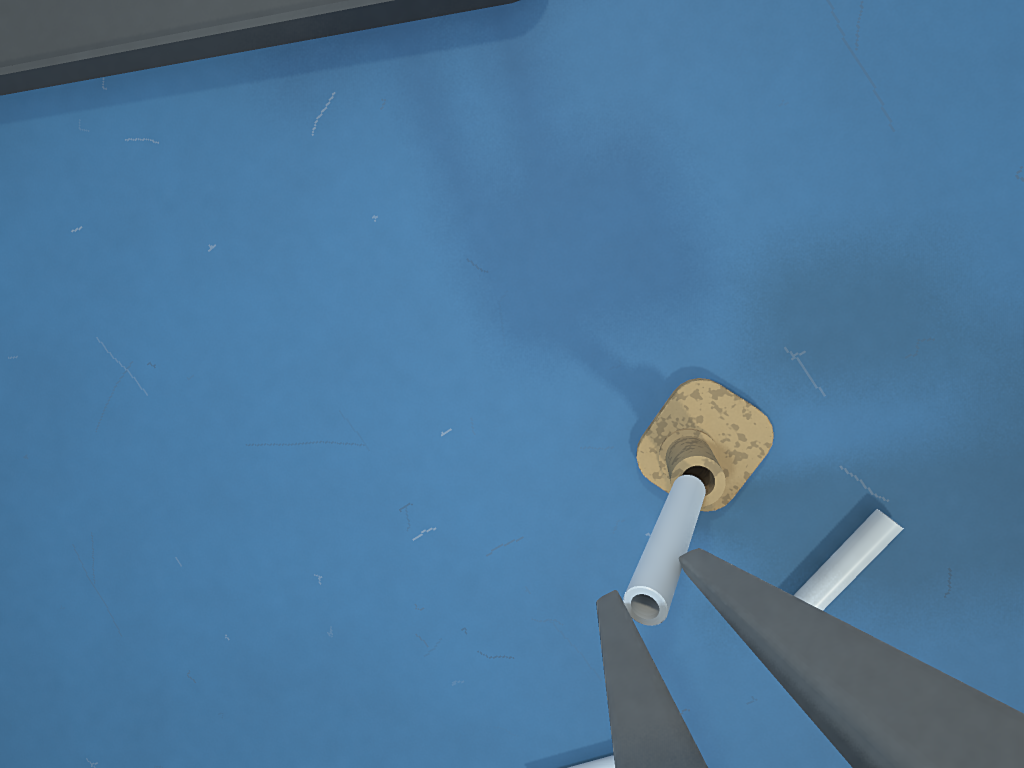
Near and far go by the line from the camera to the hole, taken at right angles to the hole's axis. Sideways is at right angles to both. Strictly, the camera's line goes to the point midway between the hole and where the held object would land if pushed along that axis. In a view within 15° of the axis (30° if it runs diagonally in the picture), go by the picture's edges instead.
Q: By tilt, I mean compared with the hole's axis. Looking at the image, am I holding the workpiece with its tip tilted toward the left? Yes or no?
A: No

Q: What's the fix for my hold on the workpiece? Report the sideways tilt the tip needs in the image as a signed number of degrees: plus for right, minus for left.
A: -15.7°

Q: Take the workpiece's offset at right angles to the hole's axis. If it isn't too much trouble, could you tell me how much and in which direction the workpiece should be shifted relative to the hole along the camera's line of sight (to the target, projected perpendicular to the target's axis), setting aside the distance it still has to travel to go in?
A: 1 mm toward the camera

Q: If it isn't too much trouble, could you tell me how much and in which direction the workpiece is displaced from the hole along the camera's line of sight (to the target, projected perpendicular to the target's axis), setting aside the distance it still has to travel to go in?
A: 1 mm away from the camera

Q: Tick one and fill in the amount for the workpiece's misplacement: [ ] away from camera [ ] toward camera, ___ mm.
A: Away from camera, 1 mm

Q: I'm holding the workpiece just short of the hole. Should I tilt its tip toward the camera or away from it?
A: Away from the camera.

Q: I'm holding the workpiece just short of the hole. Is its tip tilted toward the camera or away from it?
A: Toward the camera.

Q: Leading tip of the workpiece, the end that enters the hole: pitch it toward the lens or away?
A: Away

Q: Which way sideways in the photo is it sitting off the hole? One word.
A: left
